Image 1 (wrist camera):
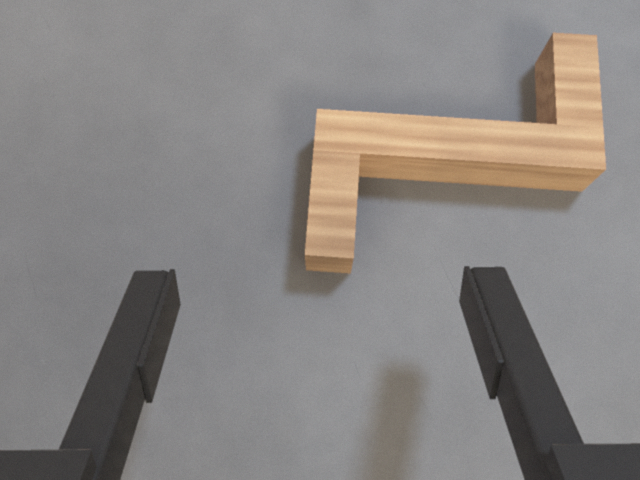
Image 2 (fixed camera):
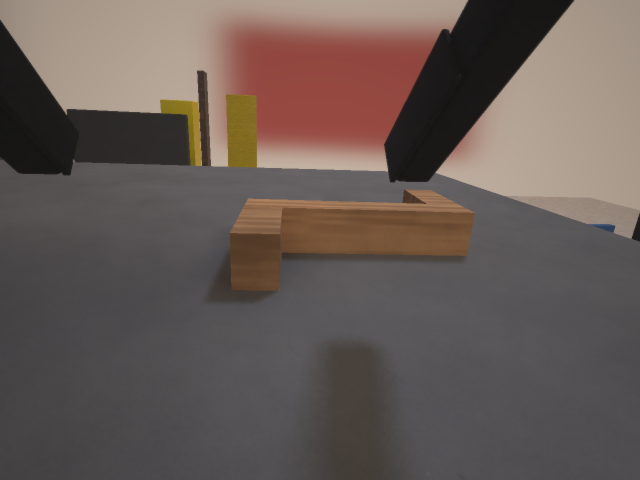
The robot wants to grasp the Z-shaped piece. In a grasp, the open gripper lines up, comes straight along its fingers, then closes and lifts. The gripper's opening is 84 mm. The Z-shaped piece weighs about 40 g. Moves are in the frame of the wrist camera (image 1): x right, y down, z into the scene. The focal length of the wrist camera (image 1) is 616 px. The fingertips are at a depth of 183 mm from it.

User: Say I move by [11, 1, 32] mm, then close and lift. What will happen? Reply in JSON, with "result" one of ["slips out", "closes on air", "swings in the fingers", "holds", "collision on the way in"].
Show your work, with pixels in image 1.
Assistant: Open fingertips: [232, 282] and [472, 280]
Their height above the table: 17 mm
Way in: clear.
Between the pads: nothing. They close 4 mm short of it.
Answer: {"result": "closes on air"}
